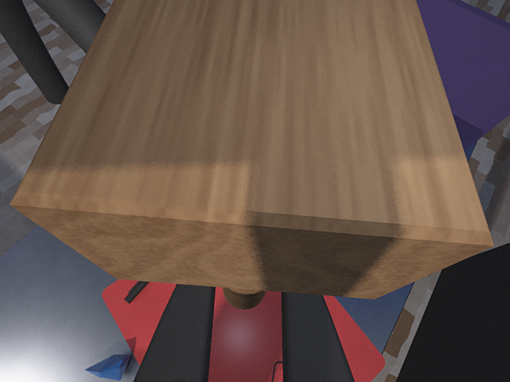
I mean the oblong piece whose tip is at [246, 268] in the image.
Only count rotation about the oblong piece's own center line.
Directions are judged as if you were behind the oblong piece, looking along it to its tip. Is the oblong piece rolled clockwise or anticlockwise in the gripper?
Clockwise
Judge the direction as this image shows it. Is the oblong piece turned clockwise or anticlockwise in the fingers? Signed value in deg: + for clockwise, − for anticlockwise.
+3
